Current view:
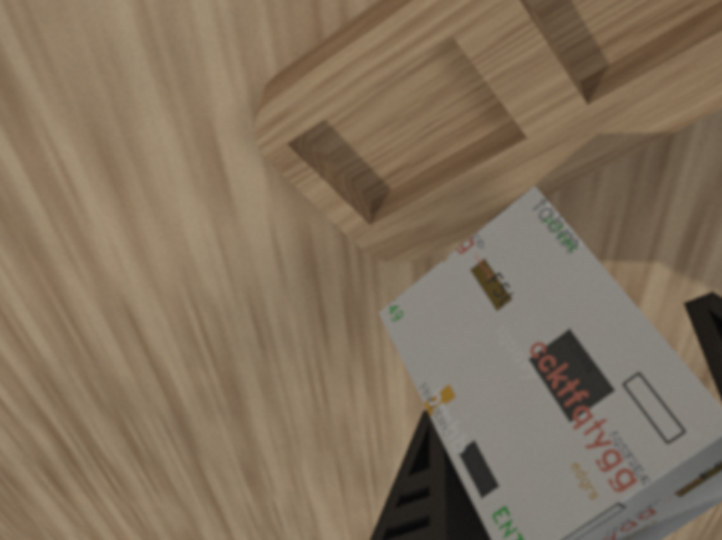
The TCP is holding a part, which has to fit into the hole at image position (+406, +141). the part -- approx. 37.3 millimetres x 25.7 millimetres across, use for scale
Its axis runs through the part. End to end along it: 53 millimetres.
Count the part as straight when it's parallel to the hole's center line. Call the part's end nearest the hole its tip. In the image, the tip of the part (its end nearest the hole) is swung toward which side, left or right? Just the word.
left
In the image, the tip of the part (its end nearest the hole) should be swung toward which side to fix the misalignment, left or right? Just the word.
right
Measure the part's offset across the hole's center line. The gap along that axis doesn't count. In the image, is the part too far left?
No
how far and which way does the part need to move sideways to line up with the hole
13.3 mm left
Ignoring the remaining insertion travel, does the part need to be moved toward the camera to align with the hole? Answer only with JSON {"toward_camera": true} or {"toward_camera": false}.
{"toward_camera": true}
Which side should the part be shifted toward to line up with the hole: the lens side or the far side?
the lens side
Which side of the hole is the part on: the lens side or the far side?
the far side
